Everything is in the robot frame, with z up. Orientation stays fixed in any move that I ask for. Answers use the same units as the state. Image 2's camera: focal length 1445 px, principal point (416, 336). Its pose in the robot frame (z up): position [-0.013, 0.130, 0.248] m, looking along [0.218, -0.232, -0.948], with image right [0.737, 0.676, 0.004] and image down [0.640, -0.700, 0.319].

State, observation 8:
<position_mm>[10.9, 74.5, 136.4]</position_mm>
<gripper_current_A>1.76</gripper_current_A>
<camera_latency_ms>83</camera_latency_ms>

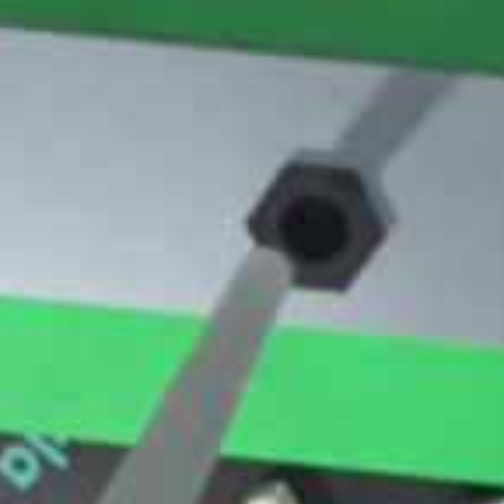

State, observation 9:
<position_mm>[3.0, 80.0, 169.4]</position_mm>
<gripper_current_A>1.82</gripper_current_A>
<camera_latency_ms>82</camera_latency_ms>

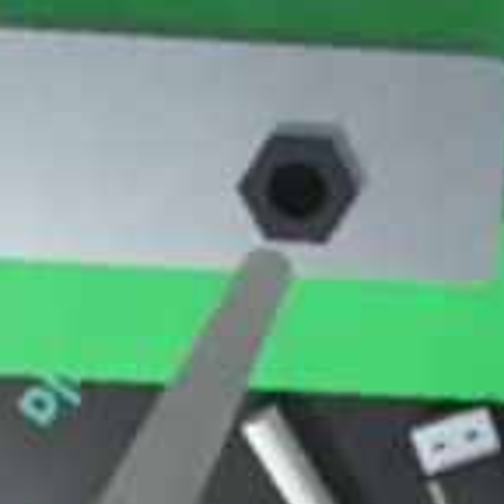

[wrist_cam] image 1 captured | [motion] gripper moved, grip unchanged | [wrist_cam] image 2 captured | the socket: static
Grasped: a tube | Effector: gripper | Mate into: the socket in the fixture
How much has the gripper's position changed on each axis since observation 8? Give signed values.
[-7.9, 5.5, 33.0]
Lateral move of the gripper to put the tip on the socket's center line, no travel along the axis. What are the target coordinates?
[3.3, 80.9, 169.4]
